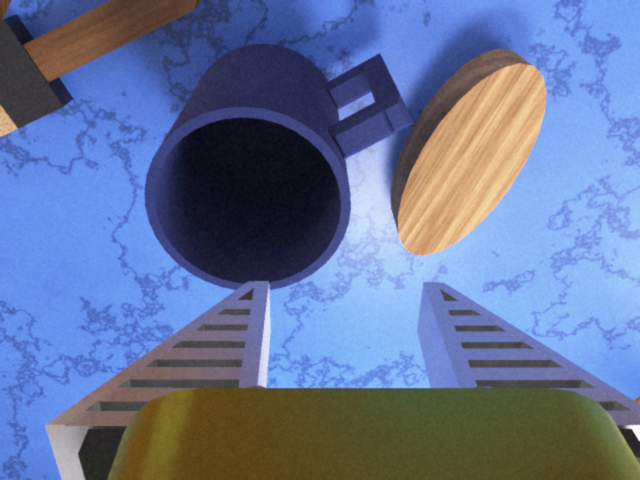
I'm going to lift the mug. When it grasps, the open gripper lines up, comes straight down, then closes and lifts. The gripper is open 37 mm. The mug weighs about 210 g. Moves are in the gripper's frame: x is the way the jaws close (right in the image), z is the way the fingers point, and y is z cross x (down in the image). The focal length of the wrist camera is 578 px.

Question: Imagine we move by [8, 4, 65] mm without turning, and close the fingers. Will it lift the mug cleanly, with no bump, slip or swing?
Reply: No
